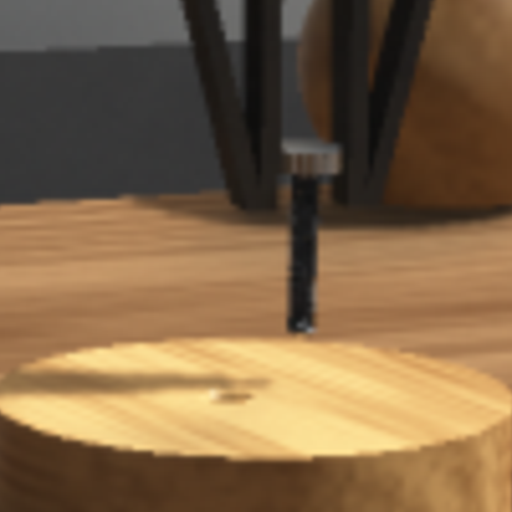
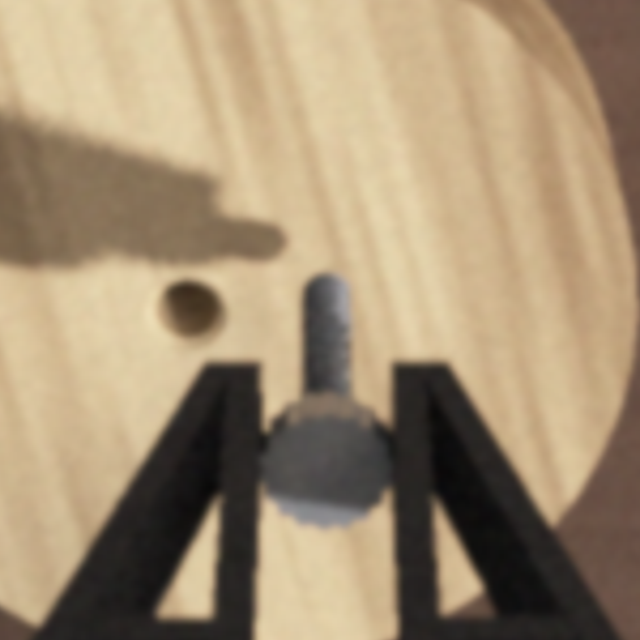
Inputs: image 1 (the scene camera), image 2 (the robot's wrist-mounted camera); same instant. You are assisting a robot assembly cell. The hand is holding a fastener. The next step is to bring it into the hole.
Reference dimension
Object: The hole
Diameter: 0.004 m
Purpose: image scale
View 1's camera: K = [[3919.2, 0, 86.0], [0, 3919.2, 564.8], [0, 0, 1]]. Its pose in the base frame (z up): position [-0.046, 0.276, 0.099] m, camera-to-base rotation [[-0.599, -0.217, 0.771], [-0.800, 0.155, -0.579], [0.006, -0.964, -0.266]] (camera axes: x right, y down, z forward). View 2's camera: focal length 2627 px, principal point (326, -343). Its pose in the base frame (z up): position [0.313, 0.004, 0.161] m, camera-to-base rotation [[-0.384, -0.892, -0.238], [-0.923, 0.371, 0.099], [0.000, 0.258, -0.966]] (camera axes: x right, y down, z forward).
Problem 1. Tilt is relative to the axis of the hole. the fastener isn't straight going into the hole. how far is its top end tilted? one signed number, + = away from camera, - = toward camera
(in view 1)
-2°
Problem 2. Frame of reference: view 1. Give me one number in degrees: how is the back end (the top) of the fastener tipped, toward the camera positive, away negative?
+2°
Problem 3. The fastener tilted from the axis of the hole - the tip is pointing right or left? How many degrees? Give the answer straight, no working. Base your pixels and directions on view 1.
1° left
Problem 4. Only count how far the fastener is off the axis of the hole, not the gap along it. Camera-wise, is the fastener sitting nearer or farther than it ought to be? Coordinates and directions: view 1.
farther
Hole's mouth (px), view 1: (227, 396)
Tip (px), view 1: (300, 331)
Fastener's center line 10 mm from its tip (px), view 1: (303, 231)
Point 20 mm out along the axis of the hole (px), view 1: (230, 191)
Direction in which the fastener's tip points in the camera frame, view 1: [-0.02, 0.95, 0.30]
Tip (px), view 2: (326, 292)
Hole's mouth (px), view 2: (186, 313)
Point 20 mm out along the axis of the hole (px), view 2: (167, 496)
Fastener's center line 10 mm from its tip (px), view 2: (326, 385)
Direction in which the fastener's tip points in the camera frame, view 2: [0.00, -0.29, 0.96]
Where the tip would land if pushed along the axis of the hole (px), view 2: (326, 251)
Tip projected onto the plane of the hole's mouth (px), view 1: (299, 382)
